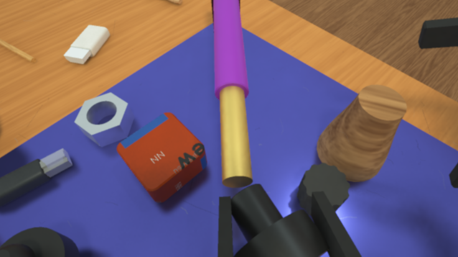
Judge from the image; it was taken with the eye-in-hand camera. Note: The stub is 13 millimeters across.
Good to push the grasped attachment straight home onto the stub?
No. Tilt the grasped attachment's rear end 27° to the left, pivoting on its leading end. Move the grasped attachment 2.5 mm to the left and 5.7 mm toward the viewer. Then guide it straight on.
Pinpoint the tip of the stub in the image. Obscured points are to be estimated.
[237, 182]
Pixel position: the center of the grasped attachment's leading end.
[244, 195]
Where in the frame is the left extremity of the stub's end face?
[222, 183]
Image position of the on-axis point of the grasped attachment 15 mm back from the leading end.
[263, 227]
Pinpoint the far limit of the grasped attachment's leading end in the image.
[244, 202]
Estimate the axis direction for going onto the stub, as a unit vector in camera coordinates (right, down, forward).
[-0.05, -0.80, 0.60]
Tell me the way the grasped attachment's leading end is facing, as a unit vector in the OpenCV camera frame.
[-0.50, -0.68, 0.54]
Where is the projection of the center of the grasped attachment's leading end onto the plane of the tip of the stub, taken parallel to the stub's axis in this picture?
[243, 186]
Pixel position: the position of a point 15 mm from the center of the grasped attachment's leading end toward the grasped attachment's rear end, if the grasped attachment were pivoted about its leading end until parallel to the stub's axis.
[247, 232]
